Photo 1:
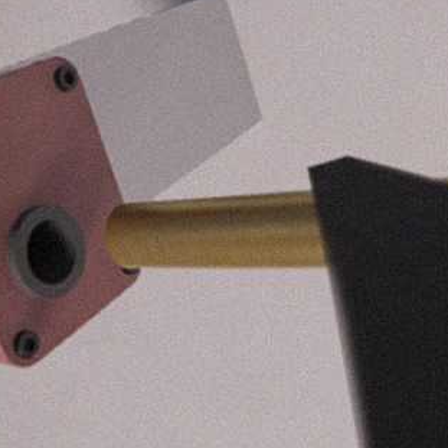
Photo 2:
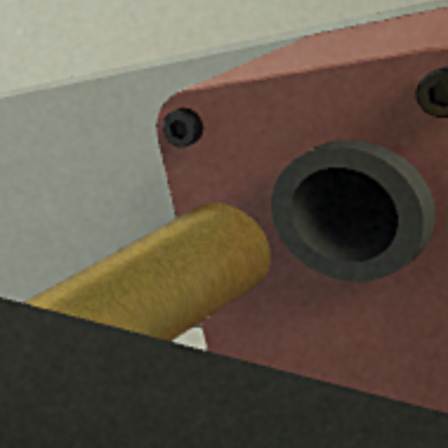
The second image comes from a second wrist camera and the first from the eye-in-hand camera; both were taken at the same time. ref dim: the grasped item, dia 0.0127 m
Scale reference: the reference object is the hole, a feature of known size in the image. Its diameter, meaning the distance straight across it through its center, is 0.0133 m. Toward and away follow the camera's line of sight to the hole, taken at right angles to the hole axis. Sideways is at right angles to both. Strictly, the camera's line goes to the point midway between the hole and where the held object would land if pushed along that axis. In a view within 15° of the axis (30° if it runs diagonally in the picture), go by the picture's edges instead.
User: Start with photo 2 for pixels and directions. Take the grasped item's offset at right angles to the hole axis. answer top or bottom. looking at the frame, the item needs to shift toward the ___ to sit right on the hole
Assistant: bottom

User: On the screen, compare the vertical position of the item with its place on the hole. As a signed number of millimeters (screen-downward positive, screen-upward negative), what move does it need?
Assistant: +4 mm

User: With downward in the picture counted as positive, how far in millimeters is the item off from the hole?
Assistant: -4 mm

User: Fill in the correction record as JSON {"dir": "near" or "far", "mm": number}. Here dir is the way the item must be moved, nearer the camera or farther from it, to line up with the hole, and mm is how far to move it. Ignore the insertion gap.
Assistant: {"dir": "near", "mm": 7}

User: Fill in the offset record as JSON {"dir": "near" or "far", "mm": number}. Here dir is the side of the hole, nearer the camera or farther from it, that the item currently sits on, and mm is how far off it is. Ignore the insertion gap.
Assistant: {"dir": "far", "mm": 7}
